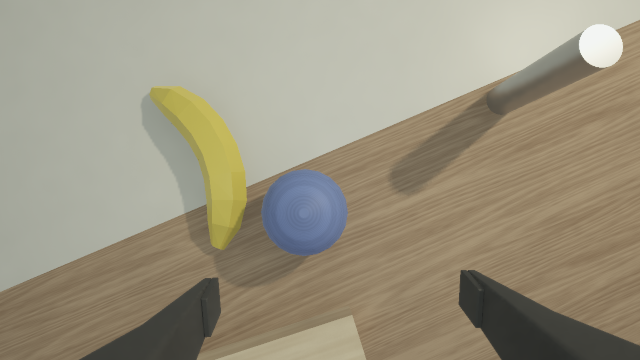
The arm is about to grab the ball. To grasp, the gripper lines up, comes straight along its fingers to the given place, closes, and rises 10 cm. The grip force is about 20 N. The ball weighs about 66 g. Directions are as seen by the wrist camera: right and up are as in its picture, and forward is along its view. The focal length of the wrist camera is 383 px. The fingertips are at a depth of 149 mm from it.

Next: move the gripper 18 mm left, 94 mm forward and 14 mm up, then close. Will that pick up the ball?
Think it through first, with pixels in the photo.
Open fingertips: (229, 227) and (376, 223)
Their height above the table: 54 mm
Way in: clear.
The fingers overlap it by 4 mm from their tips.
They meet a corner or a slope.
That's too steep for friction to hold.
Answer: No.

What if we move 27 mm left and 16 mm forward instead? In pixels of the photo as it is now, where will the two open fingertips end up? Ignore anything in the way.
(167, 284) and (383, 277)

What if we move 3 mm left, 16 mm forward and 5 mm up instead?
(222, 271) and (438, 264)
